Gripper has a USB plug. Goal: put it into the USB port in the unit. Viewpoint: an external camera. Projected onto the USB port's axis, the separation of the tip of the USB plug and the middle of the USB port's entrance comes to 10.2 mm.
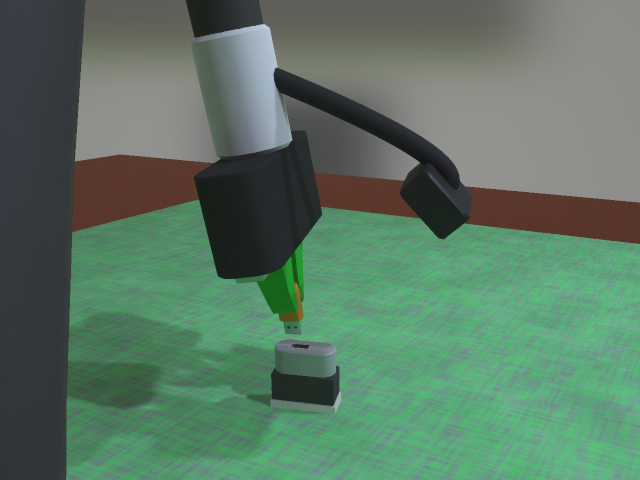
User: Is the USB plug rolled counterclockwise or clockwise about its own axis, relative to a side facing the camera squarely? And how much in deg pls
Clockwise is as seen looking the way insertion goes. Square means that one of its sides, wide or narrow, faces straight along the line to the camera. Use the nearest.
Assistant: Can't tell exactly from this view: somewhere between 23° clockwise and 6° counterclockwise. I'd look again from closer, or from another side.

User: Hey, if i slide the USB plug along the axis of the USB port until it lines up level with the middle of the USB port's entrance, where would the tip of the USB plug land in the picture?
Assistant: (294, 345)

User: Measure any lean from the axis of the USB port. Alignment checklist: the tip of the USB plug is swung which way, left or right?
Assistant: right

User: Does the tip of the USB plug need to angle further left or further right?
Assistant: Further left

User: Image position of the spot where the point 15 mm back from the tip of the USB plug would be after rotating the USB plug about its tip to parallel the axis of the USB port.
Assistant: (293, 313)

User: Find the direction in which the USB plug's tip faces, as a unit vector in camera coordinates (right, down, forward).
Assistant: [0.13, 0.90, 0.41]

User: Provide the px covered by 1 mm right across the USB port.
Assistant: 1.4

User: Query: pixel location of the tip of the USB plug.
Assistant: (294, 332)

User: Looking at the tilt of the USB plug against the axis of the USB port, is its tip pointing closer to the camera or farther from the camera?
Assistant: farther

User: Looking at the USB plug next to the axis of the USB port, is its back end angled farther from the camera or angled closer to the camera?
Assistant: closer

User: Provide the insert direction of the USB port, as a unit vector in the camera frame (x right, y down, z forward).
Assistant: [0.01, 0.95, 0.32]

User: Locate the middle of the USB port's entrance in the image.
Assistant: (300, 346)

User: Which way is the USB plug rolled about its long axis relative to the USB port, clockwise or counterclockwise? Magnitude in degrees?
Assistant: Unclear from this view: probably between 18° clockwise and 11° counterclockwise. I'd look again from closer, or from another side.

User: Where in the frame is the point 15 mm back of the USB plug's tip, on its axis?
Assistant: (291, 314)

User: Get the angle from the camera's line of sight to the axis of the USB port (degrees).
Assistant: 63°
